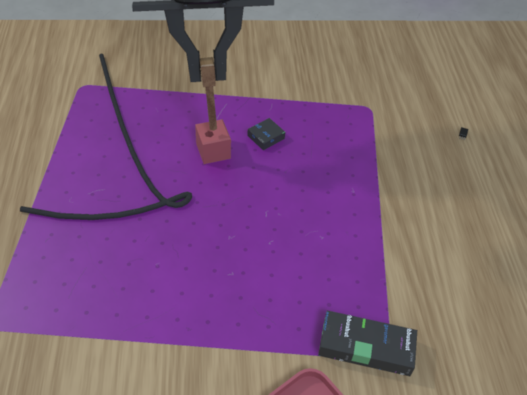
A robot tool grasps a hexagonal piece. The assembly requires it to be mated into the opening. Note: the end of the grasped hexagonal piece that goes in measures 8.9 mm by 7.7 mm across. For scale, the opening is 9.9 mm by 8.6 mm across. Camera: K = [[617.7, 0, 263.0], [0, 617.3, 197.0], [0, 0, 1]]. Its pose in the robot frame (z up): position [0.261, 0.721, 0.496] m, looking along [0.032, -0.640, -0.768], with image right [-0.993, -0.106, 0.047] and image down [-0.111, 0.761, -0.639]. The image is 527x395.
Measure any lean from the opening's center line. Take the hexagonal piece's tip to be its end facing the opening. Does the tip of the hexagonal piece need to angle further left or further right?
Further left
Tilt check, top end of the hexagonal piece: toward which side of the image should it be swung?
Right
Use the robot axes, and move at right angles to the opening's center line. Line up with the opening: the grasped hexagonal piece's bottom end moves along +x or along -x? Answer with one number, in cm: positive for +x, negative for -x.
+0.46
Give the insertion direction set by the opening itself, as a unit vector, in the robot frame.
[0.00, 0.00, -1.00]
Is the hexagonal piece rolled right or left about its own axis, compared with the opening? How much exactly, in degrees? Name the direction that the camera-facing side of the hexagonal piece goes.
Can't tell exactly from this view: probably between 36° left and 3° right. I'd look again from closer, or from another side.
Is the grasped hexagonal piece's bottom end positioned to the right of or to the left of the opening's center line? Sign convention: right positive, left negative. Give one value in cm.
+0.43
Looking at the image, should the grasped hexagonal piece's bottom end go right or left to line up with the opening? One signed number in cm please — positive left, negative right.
+0.43
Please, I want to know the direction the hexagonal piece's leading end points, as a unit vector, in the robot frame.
[-0.05, -0.02, -1.00]
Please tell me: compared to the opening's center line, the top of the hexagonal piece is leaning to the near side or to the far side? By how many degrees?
Near side, 1°
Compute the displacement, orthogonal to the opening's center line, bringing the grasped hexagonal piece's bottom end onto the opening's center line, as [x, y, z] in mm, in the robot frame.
[4.6, -1.2, 0.0]
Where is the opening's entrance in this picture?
(209, 133)
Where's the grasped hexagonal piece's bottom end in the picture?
(213, 127)
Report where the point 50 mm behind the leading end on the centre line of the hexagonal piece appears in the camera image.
(209, 91)
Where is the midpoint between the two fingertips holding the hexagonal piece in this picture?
(208, 80)
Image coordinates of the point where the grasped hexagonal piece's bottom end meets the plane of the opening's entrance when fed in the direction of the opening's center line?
(213, 135)
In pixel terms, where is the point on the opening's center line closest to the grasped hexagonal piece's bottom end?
(209, 126)
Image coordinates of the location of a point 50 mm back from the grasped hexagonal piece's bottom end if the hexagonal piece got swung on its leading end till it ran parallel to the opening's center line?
(212, 91)
